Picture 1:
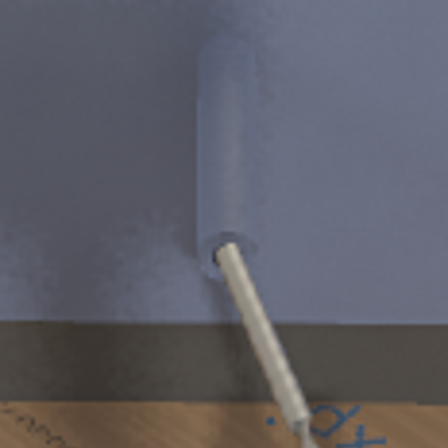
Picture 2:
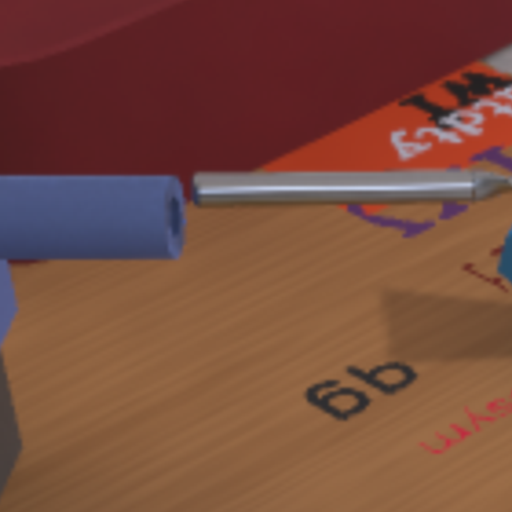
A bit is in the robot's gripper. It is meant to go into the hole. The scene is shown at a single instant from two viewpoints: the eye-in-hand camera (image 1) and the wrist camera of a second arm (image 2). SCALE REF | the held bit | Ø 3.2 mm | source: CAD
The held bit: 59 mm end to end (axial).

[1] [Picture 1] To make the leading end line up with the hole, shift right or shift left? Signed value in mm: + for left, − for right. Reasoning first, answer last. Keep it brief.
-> Leading end at (226, 251), hole at (227, 257)
Gap along the axis ≈ 2.2 mm
Pushed straight in, it lands at (226, 238)
Its miss has a component of 1.1 px left
Scale that way ≈ 8.24 px/mm
Offset = 1.1 / 8.24 = 0.1 mm
=> -0.1

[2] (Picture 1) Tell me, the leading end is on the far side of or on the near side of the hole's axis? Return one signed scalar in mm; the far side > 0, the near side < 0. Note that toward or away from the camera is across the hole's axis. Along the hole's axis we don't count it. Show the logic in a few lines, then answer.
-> Picture 1: leading end at (226, 251), hole at (227, 257)
Picture 2: leading end at (193, 191), hole at (175, 216)
Let g be the gap along the axis, d the offset away from picture 1's camera, and s the offset to the right in picture 1
s ≈ -0.1 mm
In picture 1 it looks -0.7 mm out along the axis: 0.65 g + 0.76 d = -0.7
In picture 2 it looks 1.7 mm out along the axis: 0.97 g + 0.13 d + 0.21 s = 1.7
Solving: g = 2.1 mm, d = -2.8 mm
=> -2.8

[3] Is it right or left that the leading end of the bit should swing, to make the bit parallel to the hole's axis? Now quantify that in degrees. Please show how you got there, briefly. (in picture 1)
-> Leading end at (226, 251)
20 mm back along its center line: (282, 382)
If it were straight, that would be at (227, 369)
The difference has a component of 55.9 px right
At about 8.82 px/mm, that's 55.9 / 8.82 = 6.3 mm
Its back end leans asin(6.3 / 20) = 18° that way, so its leading end points left
=> right, 18°

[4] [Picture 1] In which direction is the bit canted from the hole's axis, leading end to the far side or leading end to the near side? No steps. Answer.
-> near side
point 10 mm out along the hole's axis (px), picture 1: (228, 313)
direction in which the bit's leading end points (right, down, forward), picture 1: [-0.30, -0.85, 0.43]
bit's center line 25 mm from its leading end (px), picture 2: (458, 186)
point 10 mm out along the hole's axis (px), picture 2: (281, 216)
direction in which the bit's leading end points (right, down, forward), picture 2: [-0.95, 0.05, -0.31]
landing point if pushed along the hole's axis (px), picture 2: (169, 191)

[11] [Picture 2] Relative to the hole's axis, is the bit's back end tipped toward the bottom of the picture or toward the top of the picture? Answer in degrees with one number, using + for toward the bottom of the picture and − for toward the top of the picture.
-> -1
